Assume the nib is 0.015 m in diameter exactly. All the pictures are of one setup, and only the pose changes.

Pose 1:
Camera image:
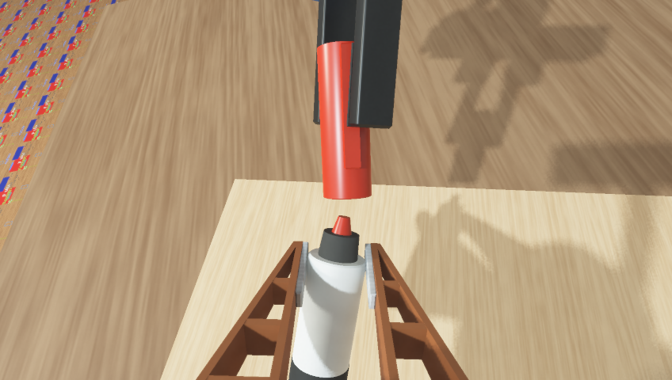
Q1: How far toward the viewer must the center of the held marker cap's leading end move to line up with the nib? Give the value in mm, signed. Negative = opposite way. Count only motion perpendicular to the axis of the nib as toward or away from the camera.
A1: -0.2
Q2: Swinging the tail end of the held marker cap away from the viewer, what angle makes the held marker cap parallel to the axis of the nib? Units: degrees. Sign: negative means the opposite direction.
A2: 0
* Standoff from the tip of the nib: 7.8 mm

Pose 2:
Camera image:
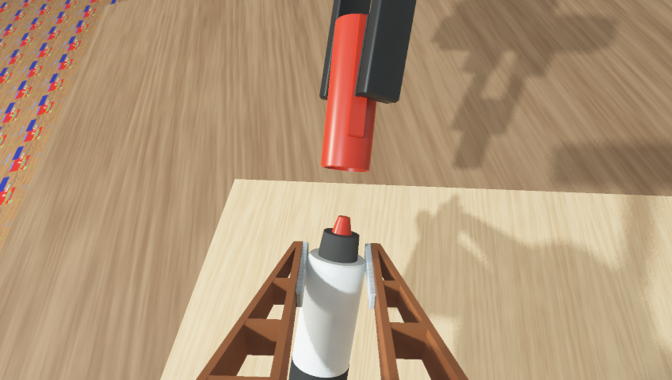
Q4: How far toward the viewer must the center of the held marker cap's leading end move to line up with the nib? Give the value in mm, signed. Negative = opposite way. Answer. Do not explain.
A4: -1.4
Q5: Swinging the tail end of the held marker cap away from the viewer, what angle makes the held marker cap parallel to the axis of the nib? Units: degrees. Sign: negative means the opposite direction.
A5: -8
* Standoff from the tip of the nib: 17.5 mm

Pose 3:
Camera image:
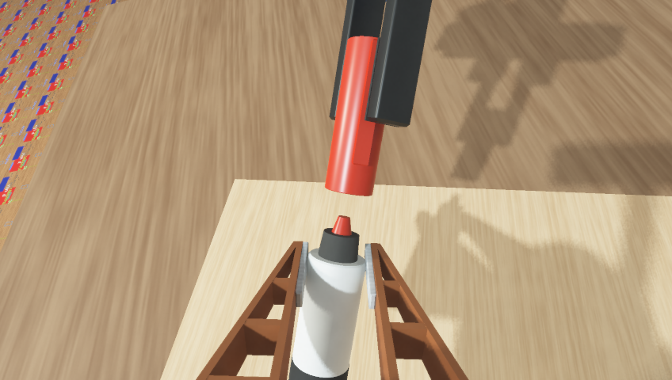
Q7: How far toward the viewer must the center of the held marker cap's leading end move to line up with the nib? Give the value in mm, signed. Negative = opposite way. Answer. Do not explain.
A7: 0.0
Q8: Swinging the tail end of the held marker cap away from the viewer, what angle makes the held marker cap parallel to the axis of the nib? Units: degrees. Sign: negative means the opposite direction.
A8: 0
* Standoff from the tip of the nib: 9.6 mm

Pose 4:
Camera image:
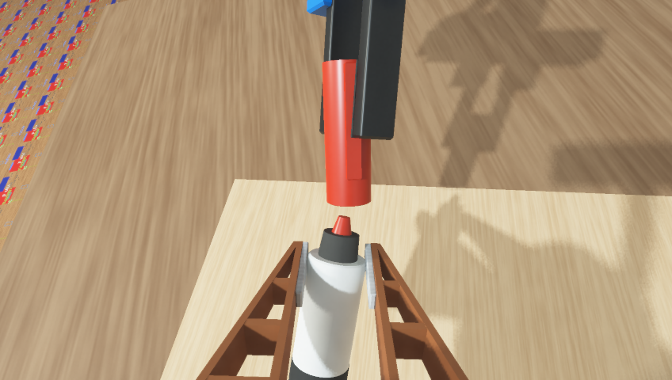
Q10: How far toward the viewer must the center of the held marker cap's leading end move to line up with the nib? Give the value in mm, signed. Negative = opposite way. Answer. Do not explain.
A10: 11.2
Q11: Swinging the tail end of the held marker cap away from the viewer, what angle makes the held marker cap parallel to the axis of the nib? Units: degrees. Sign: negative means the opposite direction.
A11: 6
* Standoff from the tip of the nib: 4.5 mm

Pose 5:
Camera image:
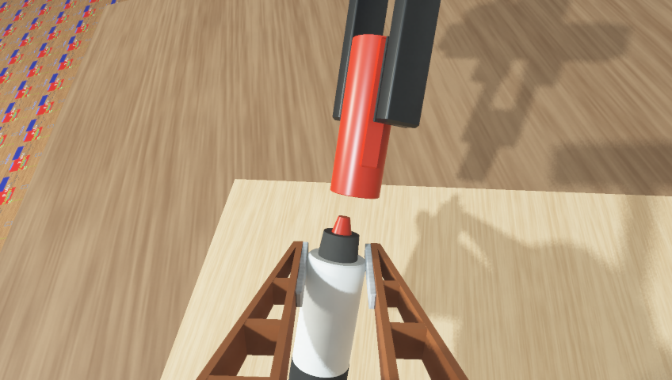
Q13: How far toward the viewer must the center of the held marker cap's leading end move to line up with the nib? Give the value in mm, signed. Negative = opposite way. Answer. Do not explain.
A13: -3.5
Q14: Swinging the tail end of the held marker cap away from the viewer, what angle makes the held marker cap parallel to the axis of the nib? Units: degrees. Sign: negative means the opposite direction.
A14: 0
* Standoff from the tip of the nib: 9.4 mm

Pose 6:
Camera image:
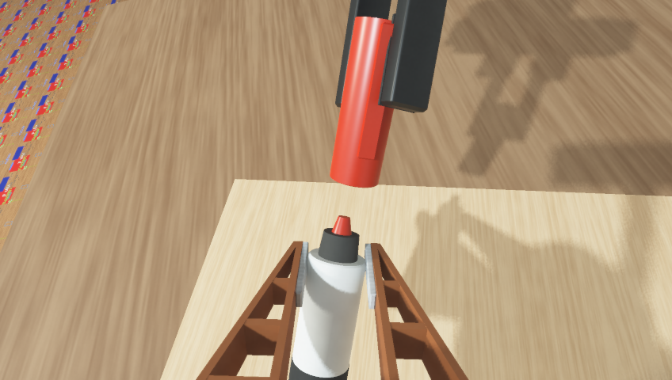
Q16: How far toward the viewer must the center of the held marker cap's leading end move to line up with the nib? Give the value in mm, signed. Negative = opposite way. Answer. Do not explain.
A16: -2.1
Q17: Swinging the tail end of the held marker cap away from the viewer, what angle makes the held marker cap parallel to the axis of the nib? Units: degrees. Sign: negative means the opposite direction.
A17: 12
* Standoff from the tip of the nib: 14.4 mm

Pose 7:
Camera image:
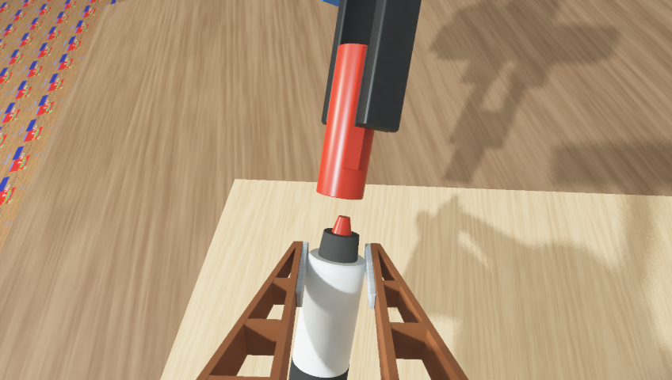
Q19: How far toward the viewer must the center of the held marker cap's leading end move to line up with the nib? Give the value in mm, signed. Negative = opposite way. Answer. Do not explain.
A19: 2.4
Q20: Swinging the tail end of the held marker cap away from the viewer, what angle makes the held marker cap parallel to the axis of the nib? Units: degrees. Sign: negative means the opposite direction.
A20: 0
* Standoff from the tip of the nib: 7.4 mm

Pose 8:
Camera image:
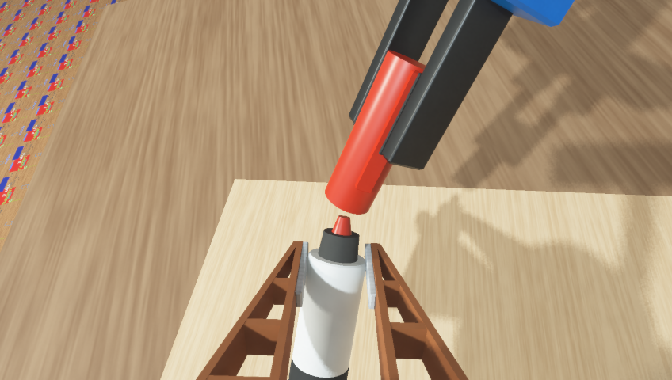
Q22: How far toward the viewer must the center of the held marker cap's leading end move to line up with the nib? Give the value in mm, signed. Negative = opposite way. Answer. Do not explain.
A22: 0.0
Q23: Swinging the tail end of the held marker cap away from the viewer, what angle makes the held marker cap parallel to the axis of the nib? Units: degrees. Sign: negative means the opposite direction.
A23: 20
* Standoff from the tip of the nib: 6.4 mm
